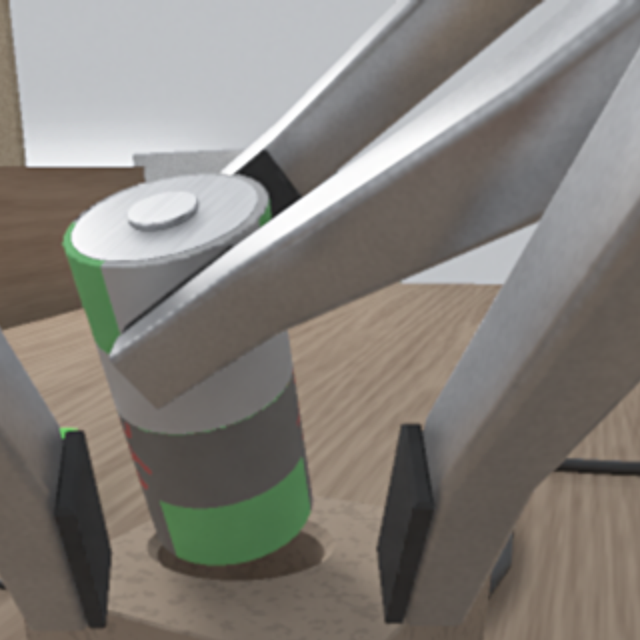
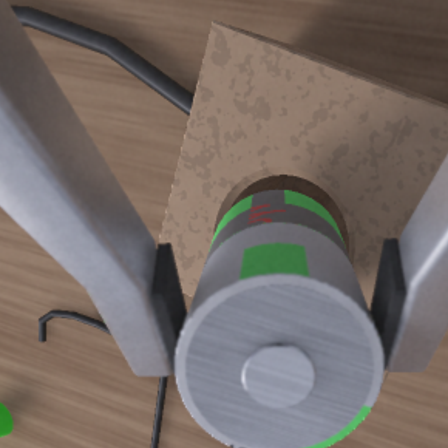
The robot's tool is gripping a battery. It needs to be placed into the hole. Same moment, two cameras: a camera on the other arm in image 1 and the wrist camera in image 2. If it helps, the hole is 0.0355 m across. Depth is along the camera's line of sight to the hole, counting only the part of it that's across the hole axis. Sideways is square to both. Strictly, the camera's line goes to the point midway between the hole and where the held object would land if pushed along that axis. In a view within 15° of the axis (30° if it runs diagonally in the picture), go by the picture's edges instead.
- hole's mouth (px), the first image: (240,542)
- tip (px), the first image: (232,510)
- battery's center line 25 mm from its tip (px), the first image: (209,407)
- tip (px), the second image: (277,256)
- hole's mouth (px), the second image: (281,245)
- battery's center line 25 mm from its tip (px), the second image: (277,292)
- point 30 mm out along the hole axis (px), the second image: (232,271)
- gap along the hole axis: 7.8 mm
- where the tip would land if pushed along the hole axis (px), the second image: (288,250)
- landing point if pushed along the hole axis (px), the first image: (233,545)
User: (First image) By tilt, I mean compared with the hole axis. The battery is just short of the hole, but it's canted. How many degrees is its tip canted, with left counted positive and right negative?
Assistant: -9°
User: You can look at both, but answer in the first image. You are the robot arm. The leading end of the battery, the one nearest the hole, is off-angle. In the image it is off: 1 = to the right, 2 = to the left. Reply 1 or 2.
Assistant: 1
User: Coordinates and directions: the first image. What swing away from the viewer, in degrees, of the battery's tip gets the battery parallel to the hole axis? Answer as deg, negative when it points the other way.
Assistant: -20
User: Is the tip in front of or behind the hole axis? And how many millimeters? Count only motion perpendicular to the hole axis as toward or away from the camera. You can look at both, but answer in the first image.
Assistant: in front, 1.7 mm
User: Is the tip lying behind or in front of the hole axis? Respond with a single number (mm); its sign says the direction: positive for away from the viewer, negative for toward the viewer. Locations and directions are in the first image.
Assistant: -1.7
